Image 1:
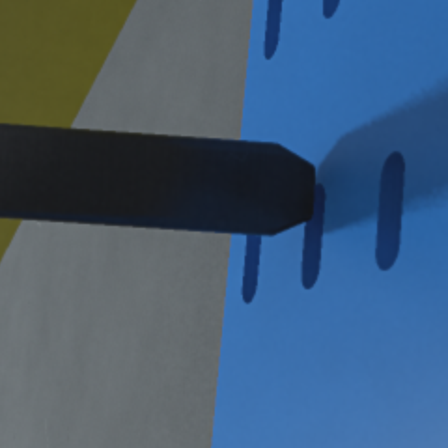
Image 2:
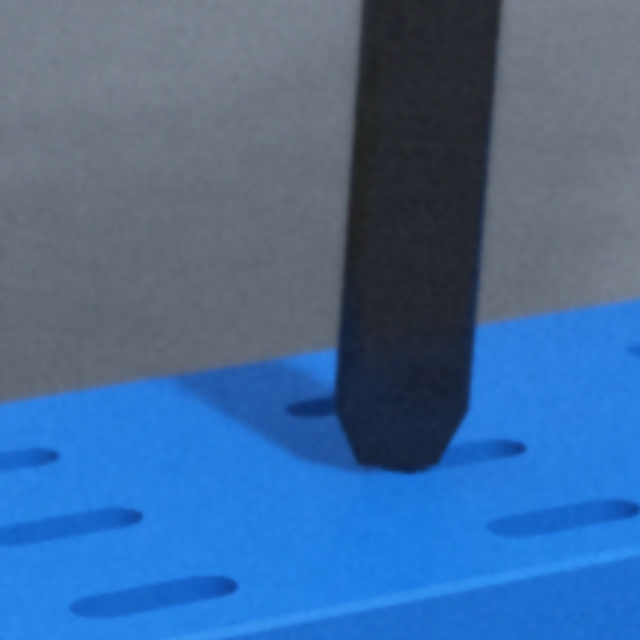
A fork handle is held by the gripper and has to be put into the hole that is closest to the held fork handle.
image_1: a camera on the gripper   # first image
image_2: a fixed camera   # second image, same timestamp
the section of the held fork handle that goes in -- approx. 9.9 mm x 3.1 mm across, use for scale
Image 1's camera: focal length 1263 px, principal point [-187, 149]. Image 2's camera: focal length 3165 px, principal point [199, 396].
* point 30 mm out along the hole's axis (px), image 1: [30, 185]
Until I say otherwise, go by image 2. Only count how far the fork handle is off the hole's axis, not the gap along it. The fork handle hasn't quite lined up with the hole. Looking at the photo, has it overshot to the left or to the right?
It has overshot to the left.
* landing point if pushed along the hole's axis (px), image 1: [314, 192]
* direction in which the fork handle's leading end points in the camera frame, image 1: [1.00, 0.07, 0.04]
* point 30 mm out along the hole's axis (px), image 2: [444, 40]
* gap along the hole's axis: 0.4 mm
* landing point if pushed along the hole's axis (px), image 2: [397, 468]
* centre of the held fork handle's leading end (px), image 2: [397, 463]
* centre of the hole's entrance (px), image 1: [313, 235]
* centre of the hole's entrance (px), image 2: [453, 456]
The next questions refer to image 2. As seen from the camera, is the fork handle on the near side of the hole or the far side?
near
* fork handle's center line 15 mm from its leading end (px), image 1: [170, 182]
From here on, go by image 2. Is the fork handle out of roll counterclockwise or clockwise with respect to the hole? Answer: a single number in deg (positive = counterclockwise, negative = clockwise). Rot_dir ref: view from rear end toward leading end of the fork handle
-10.4
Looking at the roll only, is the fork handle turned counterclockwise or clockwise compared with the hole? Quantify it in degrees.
10.4 degrees clockwise
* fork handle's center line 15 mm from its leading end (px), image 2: [412, 255]
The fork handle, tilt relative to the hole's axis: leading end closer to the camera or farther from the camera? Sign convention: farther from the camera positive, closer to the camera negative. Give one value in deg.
-2.3
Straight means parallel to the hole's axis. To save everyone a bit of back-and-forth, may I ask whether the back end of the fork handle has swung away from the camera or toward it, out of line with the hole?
Away
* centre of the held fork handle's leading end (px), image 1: [310, 192]
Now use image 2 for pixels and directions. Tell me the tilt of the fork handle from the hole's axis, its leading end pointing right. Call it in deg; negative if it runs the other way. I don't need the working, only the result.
-5.7
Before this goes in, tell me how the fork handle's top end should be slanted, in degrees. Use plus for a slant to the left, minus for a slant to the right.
+5.7°
